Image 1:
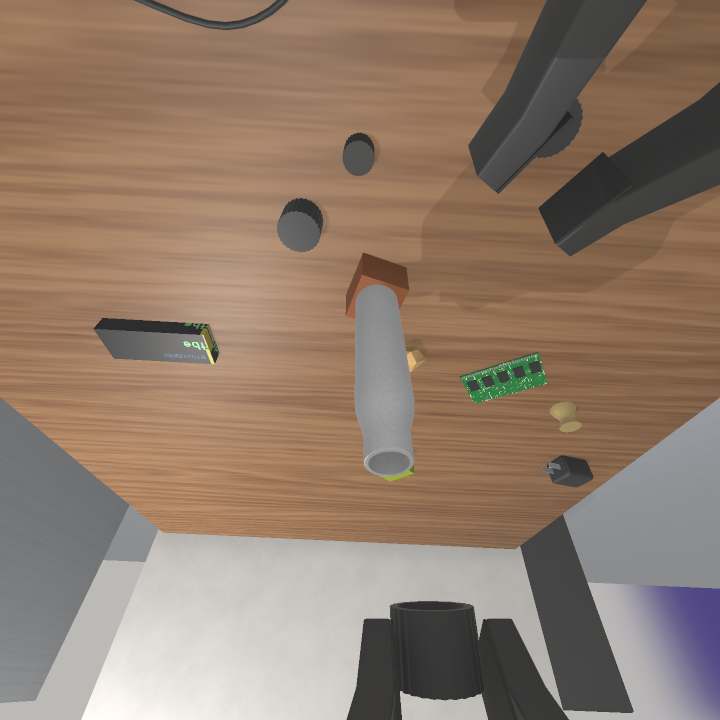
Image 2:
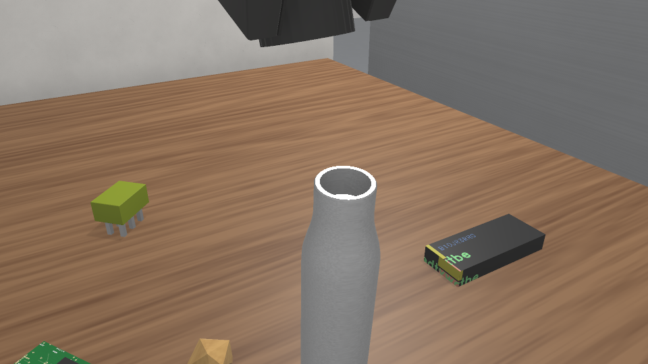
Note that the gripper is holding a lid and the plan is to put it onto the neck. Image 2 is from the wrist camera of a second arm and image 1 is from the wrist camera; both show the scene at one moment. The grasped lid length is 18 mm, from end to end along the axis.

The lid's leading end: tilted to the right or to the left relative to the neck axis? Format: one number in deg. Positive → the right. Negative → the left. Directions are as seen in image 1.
2.1

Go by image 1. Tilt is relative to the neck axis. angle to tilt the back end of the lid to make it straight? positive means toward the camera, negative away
+18.9°

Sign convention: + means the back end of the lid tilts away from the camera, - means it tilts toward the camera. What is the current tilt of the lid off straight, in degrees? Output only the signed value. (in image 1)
+18.9

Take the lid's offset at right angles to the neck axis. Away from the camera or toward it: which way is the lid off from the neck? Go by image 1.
away

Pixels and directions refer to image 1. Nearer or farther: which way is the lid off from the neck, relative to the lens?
Farther

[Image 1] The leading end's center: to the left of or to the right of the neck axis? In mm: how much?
9.3 mm right
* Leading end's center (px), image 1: (431, 605)
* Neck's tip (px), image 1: (389, 463)
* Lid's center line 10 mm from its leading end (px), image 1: (434, 646)
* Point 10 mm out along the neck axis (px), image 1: (390, 486)
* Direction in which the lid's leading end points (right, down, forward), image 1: [-0.01, -0.87, 0.50]
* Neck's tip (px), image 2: (345, 181)
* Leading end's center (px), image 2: (307, 39)
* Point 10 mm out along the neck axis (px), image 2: (347, 155)
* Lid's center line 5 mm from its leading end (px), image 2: (304, 19)
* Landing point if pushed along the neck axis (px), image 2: (306, 180)
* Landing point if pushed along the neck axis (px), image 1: (413, 473)
